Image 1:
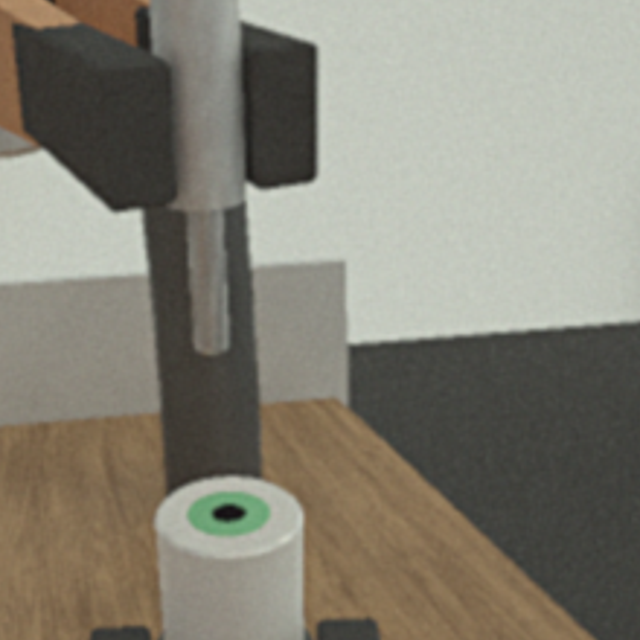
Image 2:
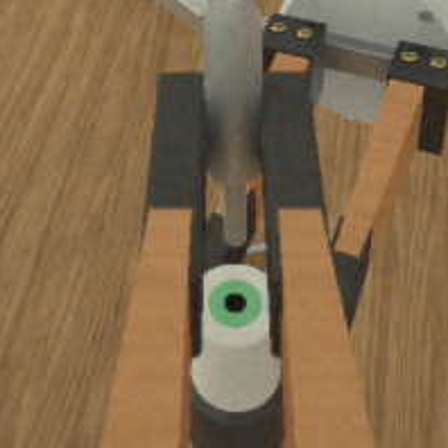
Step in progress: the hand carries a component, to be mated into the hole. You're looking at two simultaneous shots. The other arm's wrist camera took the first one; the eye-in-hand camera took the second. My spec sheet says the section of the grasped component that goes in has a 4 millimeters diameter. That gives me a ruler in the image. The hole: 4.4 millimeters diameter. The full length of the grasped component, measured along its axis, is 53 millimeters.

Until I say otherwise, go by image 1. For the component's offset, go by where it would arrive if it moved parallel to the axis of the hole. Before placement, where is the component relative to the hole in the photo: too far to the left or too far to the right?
It's too far to the left.
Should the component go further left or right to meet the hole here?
right
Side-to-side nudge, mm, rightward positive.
1.2 mm
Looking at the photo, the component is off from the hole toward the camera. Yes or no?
No
